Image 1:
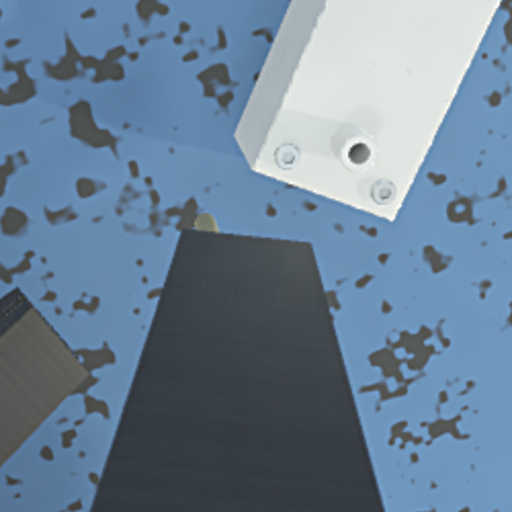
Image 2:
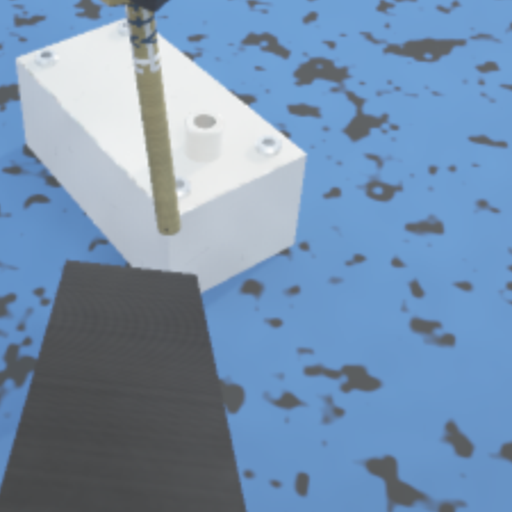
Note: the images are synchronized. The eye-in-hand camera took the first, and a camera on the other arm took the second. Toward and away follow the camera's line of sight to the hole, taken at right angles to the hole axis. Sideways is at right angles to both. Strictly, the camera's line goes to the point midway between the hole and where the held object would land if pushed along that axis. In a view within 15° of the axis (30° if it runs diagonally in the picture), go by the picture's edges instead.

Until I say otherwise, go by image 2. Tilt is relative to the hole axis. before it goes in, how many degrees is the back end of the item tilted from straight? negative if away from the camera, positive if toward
-2°
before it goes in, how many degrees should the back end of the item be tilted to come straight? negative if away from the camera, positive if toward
+2°
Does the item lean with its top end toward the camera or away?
away
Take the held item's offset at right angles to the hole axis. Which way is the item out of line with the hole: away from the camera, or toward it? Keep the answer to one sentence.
It is out of line toward the camera.
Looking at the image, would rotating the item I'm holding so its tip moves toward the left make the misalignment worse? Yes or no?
No
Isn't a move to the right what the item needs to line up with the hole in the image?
Yes
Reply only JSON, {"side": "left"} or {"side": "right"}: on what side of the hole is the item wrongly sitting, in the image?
{"side": "left"}
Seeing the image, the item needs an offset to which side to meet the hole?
The right
